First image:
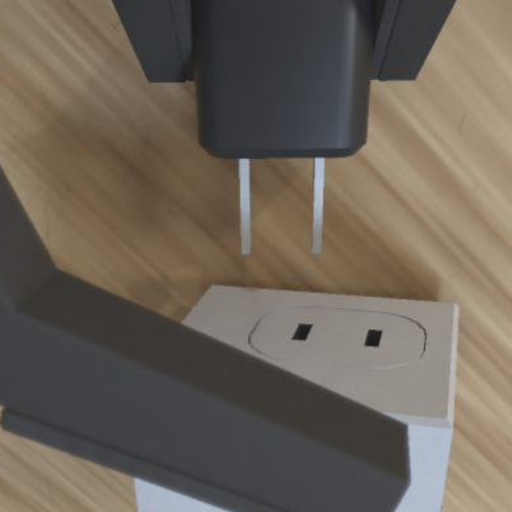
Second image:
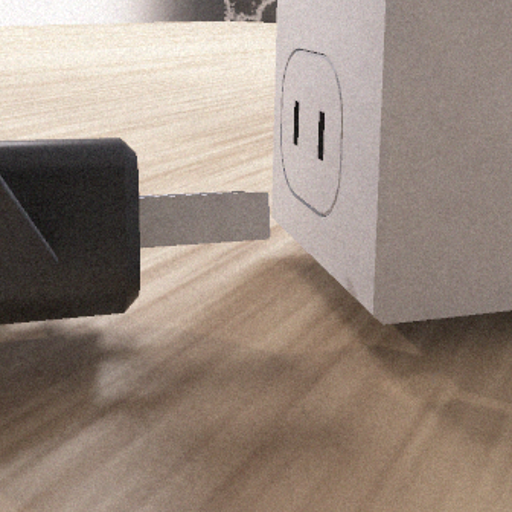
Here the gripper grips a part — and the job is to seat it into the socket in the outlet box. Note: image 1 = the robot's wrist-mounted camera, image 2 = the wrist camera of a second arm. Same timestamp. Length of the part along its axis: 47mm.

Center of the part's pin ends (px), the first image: (280, 249)
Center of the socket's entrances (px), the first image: (337, 335)
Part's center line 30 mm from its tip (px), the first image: (282, 65)
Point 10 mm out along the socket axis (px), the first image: (340, 280)
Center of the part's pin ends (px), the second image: (257, 213)
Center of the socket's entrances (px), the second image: (308, 129)
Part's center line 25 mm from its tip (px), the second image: (72, 224)
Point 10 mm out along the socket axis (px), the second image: (246, 130)
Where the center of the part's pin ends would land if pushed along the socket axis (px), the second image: (332, 209)
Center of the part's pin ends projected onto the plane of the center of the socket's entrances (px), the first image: (280, 309)

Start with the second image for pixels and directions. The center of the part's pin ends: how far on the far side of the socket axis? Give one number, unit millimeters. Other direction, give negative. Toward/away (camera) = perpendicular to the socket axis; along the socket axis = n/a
-10

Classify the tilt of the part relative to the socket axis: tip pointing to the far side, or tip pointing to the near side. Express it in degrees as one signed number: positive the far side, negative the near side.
0

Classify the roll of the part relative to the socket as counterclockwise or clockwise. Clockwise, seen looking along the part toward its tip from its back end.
Counterclockwise

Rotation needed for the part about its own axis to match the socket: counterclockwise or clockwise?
Clockwise

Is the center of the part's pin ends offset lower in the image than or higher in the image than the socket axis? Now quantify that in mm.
Lower, 12 mm
